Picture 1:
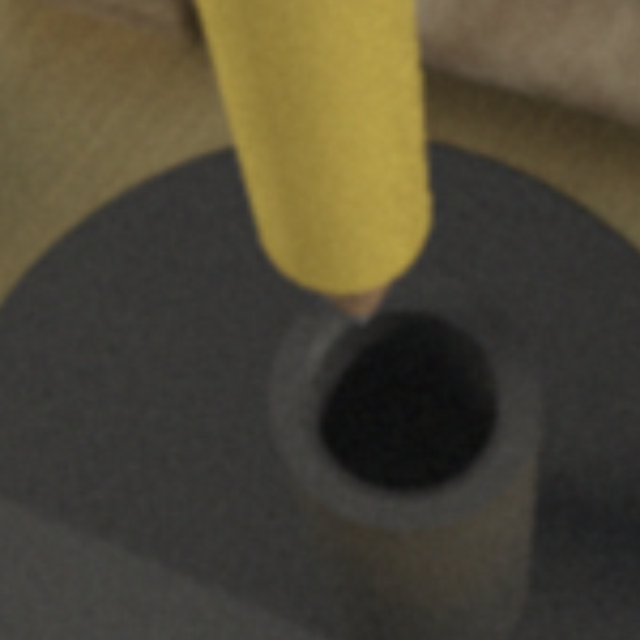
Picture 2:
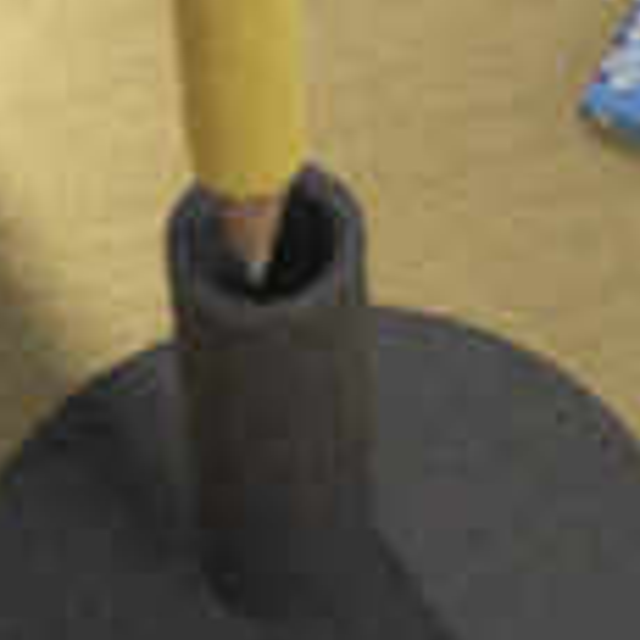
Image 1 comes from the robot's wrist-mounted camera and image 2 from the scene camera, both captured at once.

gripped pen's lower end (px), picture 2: (255, 275)
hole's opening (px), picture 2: (265, 238)
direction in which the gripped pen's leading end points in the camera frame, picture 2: [-0.06, 0.65, 0.75]
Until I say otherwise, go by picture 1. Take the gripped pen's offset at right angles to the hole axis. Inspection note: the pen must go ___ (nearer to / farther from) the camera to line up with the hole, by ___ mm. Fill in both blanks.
Nearer to, 5 mm
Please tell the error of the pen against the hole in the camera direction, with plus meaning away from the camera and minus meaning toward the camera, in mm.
+5 mm
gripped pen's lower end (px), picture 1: (361, 317)
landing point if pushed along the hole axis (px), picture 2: (256, 289)
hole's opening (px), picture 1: (404, 395)
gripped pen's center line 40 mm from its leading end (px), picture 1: (316, 52)
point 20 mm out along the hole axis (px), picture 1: (391, 294)
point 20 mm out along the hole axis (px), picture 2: (256, 100)
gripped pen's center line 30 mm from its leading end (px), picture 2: (239, 63)
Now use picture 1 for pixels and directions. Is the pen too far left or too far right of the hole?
left
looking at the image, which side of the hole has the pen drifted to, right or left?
left
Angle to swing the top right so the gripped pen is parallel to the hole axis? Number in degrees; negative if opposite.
0
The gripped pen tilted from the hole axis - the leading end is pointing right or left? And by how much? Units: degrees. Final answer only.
0°
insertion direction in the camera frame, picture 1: [0.15, 0.39, 0.91]
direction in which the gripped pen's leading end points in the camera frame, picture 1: [0.15, 0.39, 0.91]
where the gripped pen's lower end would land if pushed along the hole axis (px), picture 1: (362, 327)
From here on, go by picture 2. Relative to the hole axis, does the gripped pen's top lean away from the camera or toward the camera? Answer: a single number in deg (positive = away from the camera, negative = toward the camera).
0
